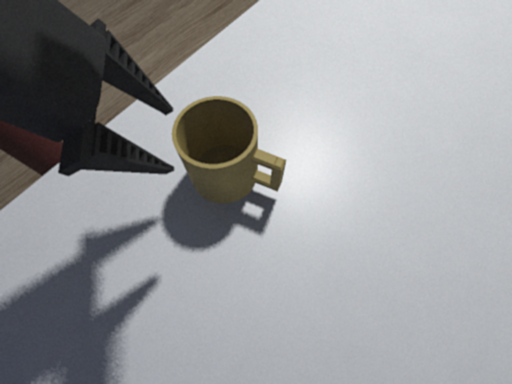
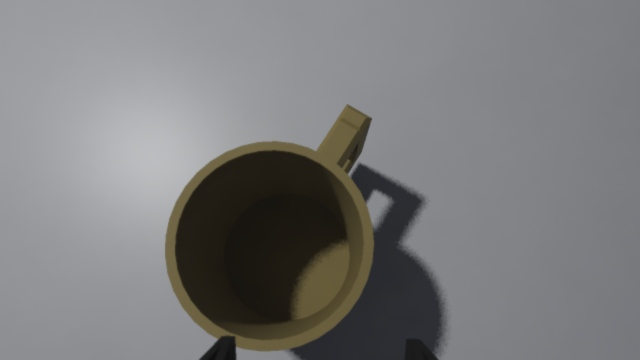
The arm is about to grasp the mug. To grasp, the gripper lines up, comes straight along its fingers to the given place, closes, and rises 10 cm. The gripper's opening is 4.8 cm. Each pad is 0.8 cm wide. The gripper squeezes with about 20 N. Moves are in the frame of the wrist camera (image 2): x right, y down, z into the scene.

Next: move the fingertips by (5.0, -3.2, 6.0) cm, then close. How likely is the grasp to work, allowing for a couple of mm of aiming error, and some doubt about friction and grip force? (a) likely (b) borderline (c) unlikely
c
